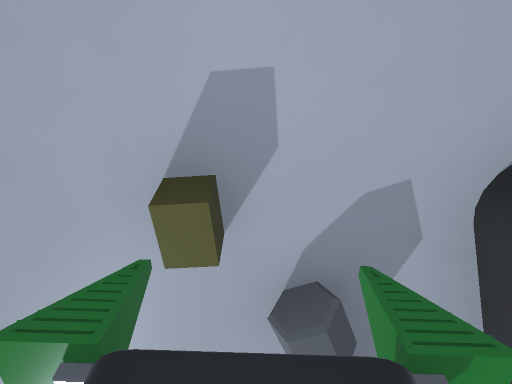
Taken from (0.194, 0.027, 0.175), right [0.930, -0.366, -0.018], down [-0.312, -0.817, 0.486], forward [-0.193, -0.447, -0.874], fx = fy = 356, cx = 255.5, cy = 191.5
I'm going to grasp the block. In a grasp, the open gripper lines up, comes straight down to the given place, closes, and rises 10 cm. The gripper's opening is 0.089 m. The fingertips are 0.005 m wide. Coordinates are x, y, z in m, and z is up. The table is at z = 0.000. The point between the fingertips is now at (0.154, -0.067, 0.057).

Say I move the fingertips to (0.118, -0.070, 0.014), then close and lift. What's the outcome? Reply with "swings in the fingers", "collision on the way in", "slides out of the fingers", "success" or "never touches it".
success
